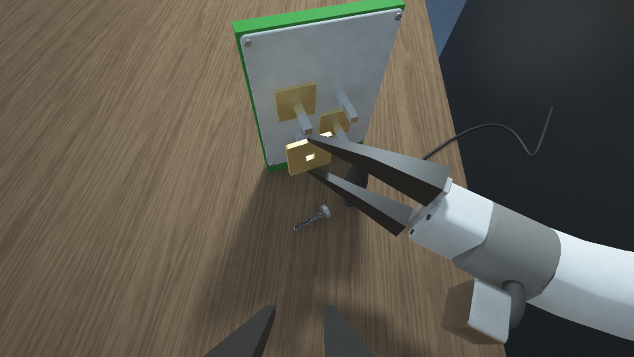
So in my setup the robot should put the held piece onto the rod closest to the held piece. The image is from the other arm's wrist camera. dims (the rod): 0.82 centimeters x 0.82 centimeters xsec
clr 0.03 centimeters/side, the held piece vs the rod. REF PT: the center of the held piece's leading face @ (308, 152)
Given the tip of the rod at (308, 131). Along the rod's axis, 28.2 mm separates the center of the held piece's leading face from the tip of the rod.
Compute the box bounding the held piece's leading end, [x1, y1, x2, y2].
[284, 130, 331, 172]
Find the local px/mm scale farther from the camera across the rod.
0.6
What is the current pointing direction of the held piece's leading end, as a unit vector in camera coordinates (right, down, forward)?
[-0.38, -0.79, 0.48]
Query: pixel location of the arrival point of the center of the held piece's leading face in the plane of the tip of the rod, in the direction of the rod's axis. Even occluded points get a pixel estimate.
(299, 130)
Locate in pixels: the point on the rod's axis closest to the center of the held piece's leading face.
(318, 153)
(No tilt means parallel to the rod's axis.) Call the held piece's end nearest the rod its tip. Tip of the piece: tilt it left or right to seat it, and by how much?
Right by 3.1°
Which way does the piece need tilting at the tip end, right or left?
Right
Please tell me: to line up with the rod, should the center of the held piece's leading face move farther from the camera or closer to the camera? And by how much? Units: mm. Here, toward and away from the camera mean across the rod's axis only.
farther, 8 mm
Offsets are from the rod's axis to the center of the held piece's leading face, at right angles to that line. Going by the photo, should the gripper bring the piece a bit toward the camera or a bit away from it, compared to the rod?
A bit away from the camera, 8 mm.
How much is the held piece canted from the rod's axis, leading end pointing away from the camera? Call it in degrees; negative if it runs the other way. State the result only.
+1.2
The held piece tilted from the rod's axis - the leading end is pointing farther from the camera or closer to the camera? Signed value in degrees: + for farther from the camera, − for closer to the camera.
+1.2
